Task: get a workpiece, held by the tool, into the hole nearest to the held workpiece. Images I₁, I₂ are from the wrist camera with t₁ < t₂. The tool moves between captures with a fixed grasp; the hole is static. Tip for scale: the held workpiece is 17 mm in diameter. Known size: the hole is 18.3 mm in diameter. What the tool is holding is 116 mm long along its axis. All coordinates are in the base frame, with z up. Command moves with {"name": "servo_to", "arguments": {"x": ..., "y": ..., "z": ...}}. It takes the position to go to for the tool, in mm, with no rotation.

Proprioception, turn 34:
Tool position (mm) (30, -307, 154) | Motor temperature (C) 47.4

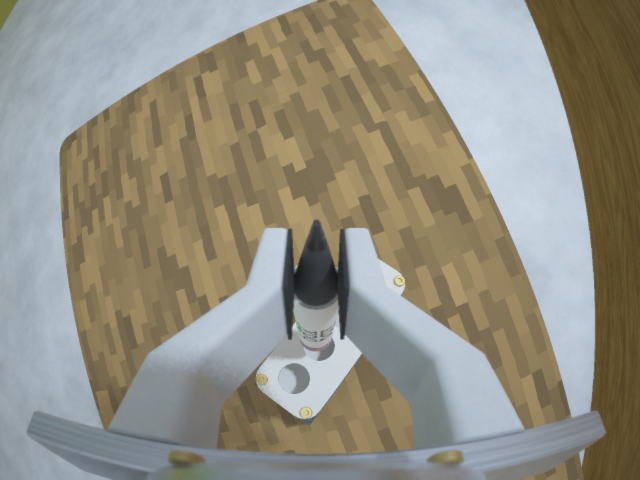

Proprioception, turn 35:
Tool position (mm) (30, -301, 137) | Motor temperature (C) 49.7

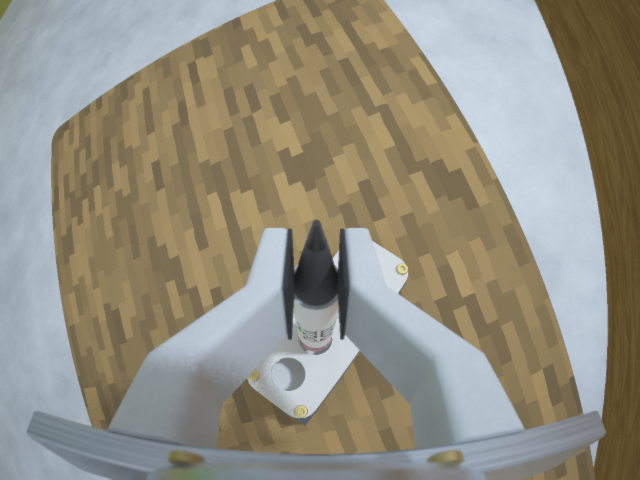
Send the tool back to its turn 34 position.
{"name": "servo_to", "arguments": {"x": 30, "y": -307, "z": 154}}
